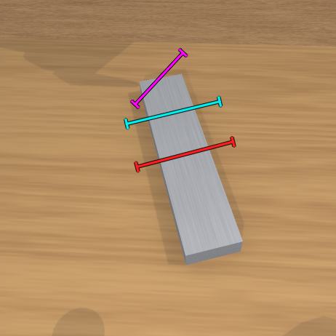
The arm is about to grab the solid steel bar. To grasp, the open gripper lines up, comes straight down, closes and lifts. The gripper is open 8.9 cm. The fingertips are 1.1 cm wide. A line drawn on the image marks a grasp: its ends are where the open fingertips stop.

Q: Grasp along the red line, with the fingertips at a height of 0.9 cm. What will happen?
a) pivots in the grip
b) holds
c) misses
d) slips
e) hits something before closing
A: b
